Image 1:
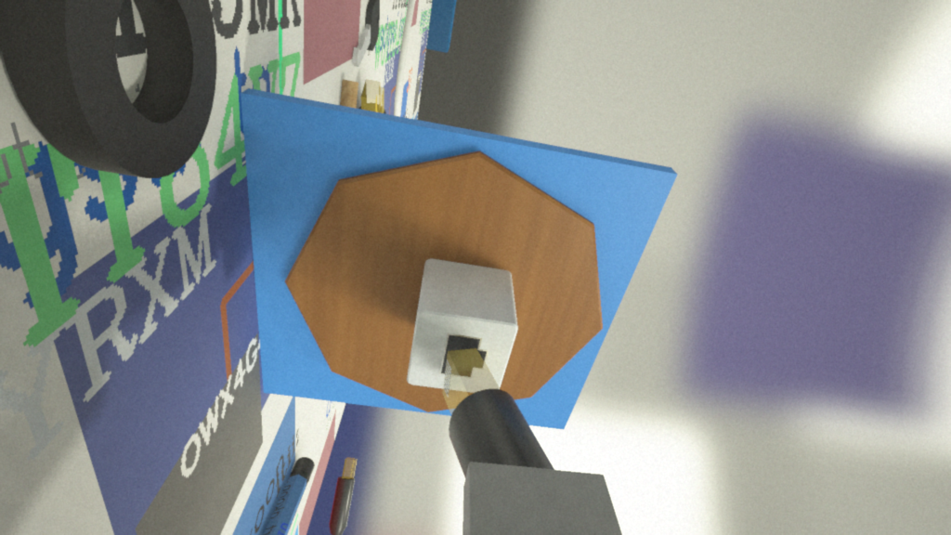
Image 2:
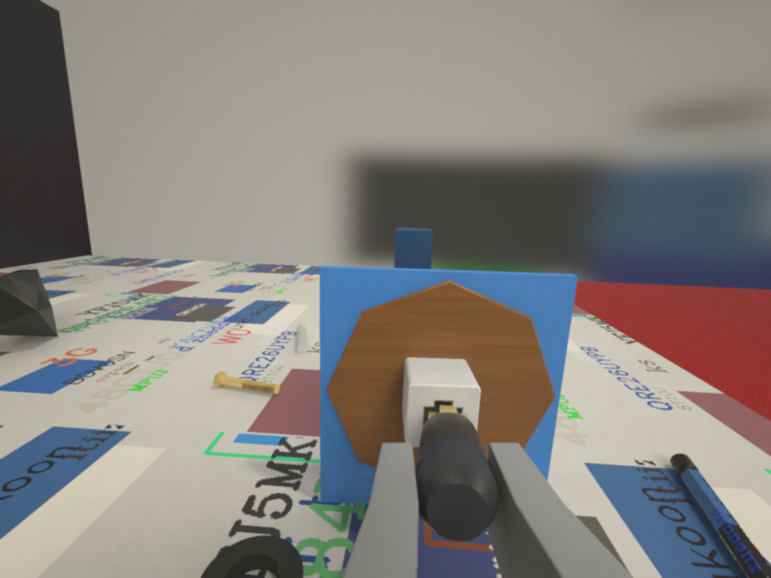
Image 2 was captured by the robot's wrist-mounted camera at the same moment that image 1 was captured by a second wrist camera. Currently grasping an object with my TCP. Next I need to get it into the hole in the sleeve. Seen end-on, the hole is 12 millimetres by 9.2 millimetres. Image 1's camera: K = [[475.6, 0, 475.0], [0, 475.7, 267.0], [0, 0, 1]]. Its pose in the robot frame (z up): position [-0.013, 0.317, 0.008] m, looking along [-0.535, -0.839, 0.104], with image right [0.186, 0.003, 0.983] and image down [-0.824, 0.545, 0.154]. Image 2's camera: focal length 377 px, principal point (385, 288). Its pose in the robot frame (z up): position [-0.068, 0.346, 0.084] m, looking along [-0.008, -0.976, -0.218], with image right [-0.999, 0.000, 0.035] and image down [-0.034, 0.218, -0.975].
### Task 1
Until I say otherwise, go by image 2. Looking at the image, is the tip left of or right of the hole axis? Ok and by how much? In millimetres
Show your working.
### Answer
Tip at (447, 423), hole at (442, 417)
Gap along the axis ≈ 3.3 mm
Pushed straight in, it lands at (445, 417)
Its miss has a component of 3.3 px right
Scale that way ≈ 3.14 px/mm
Offset = 3.3 / 3.14 = 1.1 mm
=> 1.1 mm right
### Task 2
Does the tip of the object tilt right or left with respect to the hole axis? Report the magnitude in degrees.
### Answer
3° right
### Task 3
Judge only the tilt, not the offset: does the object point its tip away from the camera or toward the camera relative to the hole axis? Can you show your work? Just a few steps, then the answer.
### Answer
If it were straight, the object would be seen about 33° from end-on
It's seen about 14° from end-on
Its back end leans 33 - 14 = 19° toward the camera, so its tip points away from the camera
=> away
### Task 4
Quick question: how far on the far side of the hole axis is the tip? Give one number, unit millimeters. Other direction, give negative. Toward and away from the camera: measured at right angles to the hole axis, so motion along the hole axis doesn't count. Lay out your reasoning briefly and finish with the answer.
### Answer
Image 2: tip at (447, 423), hole at (442, 417)
Image 1: tip at (458, 370), hole at (460, 356)
Let g be the gap along the axis, d the offset away from image 2's camera, and s the offset to the right in image 2
s ≈ 1.0 mm
In image 2 it looks 2.0 mm out along the axis: 0.54 g + 0.84 d - 0.01 s = 2.0
In image 1 it looks -0.2 mm across the axis (right is positive): -0.99 d + 0.17 s = -0.2
Solving: g = 3.1 mm, d = 0.4 mm
=> 0.4
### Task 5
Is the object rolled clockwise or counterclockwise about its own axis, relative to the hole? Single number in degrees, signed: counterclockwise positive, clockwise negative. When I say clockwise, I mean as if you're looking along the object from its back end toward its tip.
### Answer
2
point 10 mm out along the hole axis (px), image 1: (459, 389)
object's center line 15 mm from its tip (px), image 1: (481, 417)
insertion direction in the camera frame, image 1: [0.00, -0.54, 0.84]
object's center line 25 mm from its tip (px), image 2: (450, 449)
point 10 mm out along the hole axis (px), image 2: (447, 436)
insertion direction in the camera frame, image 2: [0.00, -0.22, 0.98]
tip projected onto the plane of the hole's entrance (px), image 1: (459, 360)
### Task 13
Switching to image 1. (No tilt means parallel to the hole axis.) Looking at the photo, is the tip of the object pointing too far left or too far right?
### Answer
It's pointing too far left.
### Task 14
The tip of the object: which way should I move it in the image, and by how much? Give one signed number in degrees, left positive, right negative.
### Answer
-19°
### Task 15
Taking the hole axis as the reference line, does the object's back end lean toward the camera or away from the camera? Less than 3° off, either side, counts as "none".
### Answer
toward
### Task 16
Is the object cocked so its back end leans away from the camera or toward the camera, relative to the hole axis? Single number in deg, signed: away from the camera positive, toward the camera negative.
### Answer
-6
